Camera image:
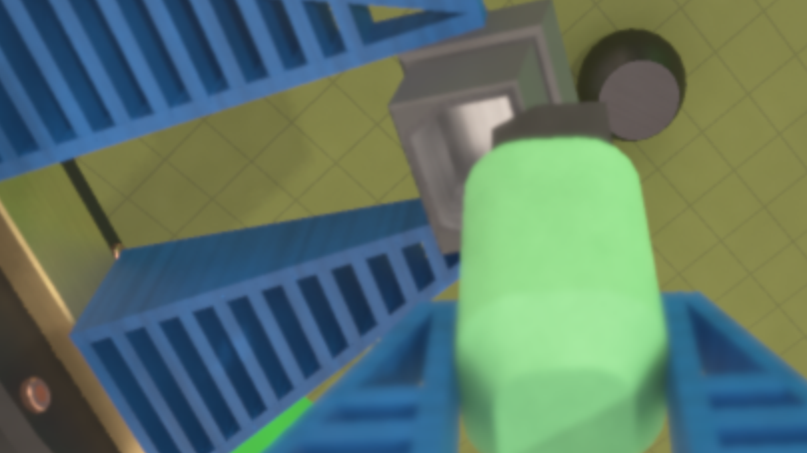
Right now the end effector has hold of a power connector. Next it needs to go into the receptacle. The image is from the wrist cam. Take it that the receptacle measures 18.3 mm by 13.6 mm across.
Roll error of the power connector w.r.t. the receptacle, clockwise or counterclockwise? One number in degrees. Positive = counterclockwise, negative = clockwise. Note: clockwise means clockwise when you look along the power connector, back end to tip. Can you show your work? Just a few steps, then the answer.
Across its tip, its midline runs from [494, 176] to [606, 171]
Matched to the receptacle, that would run from [497, 187] to [604, 160]
So it's rolled about 13° clockwise
Answer: -13
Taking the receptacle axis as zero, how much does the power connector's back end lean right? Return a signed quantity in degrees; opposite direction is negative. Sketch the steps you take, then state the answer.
Tip at [550, 173]
30 mm back along its center line: [559, 320]
If it were straight, that would be at [508, 316]
The difference has a component of 48.5 px right
At about 10.07 px/mm, that's 48.5 / 10.07 = 4.8 mm
Its back end leans asin(4.8 / 30) = 9° that way, so its tip points left
Answer: 9
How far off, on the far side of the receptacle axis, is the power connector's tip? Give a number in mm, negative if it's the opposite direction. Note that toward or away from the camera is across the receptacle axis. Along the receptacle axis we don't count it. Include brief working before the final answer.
Tip at [550, 173], receptacle at [476, 173]
Gap along the axis ≈ 7.3 mm
Pushed straight in, it lands at [558, 145]
Its miss has a component of 54.8 px towards the camera
Scale that way ≈ 7.16 px/mm
Offset = 54.8 / 7.16 = 7.7 mm
Answer: -7.7
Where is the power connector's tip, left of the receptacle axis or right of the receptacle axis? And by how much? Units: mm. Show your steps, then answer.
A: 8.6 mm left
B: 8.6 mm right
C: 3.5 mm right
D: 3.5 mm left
Tip at [550, 173], receptacle at [476, 173]
Gap along the axis ≈ 7.3 mm
Pushed straight in, it lands at [558, 145]
Its miss has a component of 69.2 px right
Scale that way ≈ 8.02 px/mm
Offset = 69.2 / 8.02 = 8.6 mm
Answer: B
